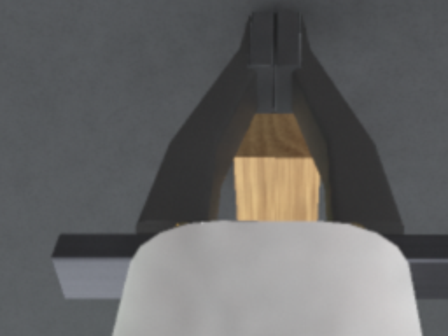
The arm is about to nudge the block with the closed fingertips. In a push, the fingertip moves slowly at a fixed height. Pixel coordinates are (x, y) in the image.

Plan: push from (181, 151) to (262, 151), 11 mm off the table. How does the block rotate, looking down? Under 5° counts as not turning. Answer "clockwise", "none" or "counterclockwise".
clockwise
